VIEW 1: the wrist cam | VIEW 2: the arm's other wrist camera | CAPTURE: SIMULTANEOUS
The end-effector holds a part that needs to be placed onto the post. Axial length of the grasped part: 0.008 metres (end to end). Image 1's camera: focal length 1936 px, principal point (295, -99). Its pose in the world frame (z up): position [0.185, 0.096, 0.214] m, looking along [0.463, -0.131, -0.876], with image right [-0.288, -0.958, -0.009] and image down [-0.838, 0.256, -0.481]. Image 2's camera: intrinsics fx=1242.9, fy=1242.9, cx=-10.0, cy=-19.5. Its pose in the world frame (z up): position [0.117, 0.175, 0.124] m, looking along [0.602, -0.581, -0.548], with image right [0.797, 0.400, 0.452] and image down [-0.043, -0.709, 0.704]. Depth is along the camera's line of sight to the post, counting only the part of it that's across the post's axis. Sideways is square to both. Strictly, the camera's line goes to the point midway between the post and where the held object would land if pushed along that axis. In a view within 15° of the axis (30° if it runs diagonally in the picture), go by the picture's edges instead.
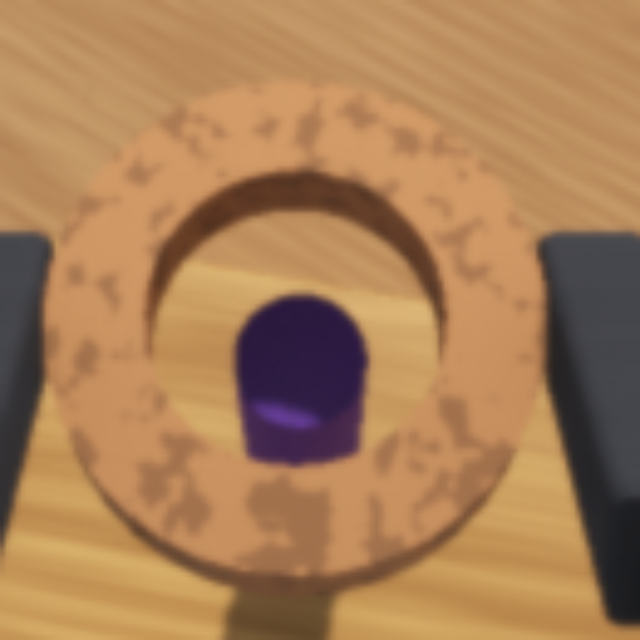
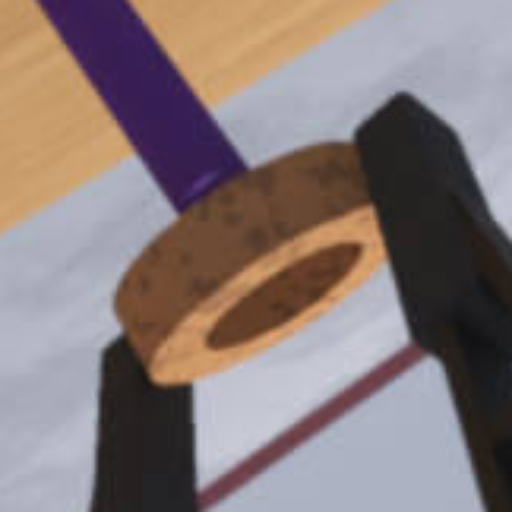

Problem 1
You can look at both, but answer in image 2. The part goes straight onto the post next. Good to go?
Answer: Yes. It's lined up and straight, so push it straight on.
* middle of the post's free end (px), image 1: (300, 358)
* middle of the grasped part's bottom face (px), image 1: (295, 347)
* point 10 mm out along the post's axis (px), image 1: (299, 318)
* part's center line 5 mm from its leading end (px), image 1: (295, 327)
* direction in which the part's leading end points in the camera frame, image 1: [0.00, 0.48, 0.88]
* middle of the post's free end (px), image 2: (212, 191)
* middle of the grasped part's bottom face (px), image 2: (241, 233)
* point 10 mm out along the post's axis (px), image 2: (262, 263)
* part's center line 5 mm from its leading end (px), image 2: (267, 271)
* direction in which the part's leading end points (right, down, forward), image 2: [-0.45, -0.71, 0.54]
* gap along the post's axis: 6.3 mm
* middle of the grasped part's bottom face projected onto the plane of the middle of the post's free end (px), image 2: (210, 188)
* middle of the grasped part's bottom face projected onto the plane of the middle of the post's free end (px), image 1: (296, 371)
